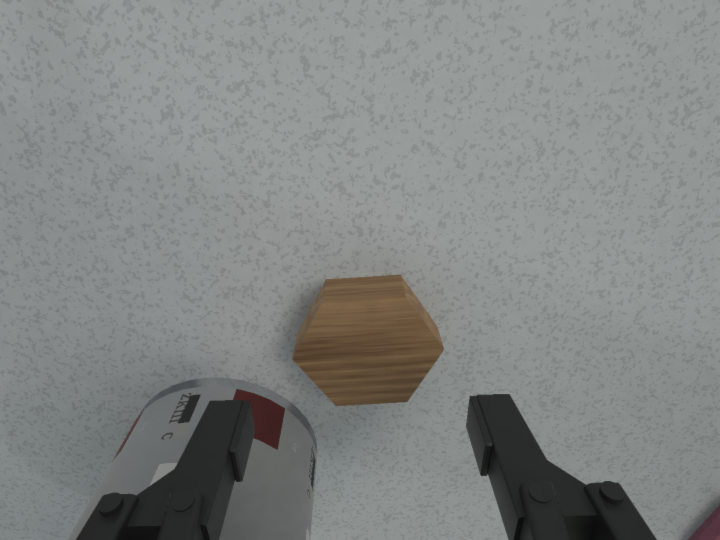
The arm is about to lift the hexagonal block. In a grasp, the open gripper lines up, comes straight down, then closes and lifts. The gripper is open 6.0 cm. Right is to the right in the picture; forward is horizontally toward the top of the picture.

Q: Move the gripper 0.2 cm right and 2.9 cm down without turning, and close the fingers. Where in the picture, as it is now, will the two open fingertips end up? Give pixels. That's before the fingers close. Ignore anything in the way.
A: (275, 351) and (454, 347)

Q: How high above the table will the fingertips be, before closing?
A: 1.0 cm

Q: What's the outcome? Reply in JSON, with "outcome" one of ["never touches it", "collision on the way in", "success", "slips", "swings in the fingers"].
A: {"outcome": "success"}

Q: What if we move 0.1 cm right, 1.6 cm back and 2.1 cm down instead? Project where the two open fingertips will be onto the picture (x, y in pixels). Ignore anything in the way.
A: (272, 405) and (450, 401)

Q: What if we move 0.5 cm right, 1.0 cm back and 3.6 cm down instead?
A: (290, 361) and (456, 357)

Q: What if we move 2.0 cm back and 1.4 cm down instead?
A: (267, 431) and (451, 427)

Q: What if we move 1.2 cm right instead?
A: (295, 414) and (509, 410)

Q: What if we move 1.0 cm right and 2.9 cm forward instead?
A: (281, 327) and (520, 322)

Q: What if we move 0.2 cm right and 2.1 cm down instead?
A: (271, 366) and (457, 362)
